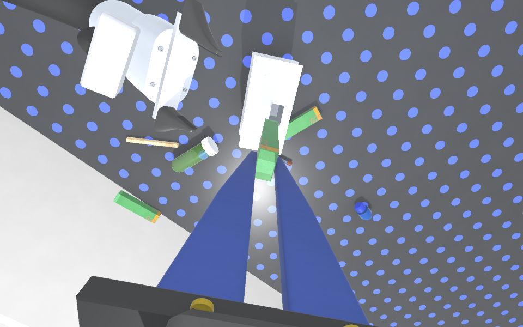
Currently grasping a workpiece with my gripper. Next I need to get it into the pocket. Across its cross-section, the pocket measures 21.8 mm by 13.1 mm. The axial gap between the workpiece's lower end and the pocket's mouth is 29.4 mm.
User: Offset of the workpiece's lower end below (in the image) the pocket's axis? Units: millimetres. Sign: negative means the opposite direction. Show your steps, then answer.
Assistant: Tip at (268,130), pocket at (275,115)
Gap along the axis ≈ 29.4 mm
Pushed straight in, it lands at (267,123)
Its miss has a component of 7.8 px toward the bottom of the picture
Scale that way ≈ 0.94 px/mm
Offset = 7.8 / 0.94 = 8.3 mm
Final answer: 8.3

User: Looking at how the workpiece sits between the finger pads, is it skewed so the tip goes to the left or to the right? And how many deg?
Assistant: Right, 2°

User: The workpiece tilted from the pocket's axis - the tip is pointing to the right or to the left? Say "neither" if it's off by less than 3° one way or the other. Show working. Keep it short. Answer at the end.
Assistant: Tip at (268,130)
50 mm back along its center line: (267,147)
If it were straight, that would be at (271,147)
The difference has a component of 4.2 px to the left
At about 1.32 px/mm, that's 4.2 / 1.32 = 3.2 mm
Its back end leans asin(3.2 / 50) = 4° that way, so its tip points to the right
Final answer: Right

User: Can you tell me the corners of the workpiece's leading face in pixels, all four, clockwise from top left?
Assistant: (265,118), (277,121), (272,141), (260,138)

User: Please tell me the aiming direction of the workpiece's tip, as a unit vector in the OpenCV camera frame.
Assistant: [0.05, -0.39, 0.92]
